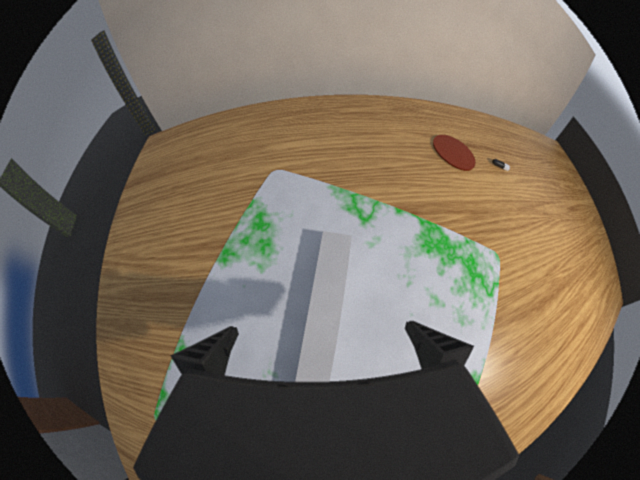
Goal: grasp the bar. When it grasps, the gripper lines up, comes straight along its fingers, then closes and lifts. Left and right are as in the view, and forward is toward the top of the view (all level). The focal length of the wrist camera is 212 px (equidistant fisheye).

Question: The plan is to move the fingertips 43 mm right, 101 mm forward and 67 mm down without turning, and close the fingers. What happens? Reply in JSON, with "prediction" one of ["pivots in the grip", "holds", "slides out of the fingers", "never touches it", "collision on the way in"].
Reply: {"prediction": "slides out of the fingers"}
